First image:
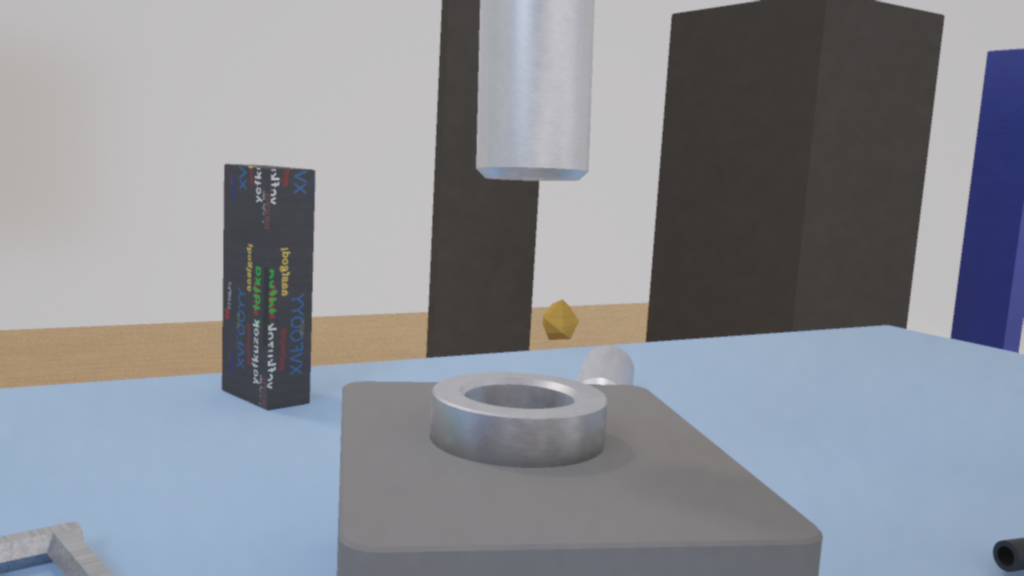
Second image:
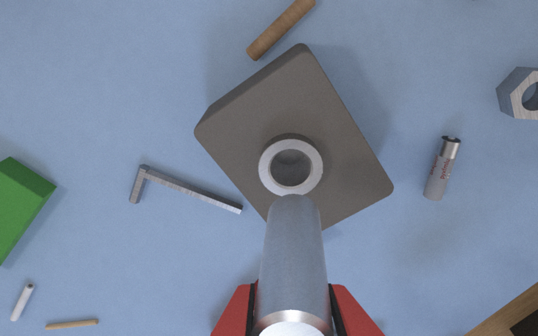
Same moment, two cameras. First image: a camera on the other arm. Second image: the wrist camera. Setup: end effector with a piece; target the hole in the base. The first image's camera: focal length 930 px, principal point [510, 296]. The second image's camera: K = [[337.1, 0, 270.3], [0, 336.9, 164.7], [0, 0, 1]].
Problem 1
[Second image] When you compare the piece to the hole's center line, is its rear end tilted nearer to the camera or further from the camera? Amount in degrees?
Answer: 2.5° nearer
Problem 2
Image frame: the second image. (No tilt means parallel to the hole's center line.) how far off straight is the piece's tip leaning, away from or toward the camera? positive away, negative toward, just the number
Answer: +2.5°
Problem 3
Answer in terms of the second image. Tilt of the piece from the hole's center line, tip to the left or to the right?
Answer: Right
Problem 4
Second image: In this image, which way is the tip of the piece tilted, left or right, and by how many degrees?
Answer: Right, 2.6 degrees
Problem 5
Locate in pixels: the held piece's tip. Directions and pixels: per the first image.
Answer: [532, 179]
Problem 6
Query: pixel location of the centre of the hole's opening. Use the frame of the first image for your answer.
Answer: [520, 392]
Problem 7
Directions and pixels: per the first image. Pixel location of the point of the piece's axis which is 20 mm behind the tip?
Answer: [534, 87]
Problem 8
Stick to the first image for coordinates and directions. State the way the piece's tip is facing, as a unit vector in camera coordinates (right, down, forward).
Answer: [-0.03, 1.00, 0.09]
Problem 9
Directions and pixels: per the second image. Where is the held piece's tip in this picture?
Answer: [293, 214]
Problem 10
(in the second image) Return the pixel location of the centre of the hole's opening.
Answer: [290, 169]
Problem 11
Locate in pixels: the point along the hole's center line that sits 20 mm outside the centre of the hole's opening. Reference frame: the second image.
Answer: [291, 185]
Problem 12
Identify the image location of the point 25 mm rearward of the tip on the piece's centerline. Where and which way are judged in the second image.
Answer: [293, 246]
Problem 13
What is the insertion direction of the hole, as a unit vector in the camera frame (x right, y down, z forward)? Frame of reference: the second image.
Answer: [0.02, -0.43, 0.90]
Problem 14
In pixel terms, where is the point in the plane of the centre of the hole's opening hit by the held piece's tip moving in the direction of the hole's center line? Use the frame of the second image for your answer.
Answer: [290, 169]
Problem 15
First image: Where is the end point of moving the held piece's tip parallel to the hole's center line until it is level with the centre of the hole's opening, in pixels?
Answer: [519, 392]
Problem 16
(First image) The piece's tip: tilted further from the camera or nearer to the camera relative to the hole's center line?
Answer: Nearer
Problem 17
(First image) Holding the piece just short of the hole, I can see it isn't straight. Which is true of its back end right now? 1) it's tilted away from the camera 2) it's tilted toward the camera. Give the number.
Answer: 1
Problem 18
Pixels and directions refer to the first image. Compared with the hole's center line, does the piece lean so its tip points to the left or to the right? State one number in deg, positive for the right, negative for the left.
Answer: 1.7
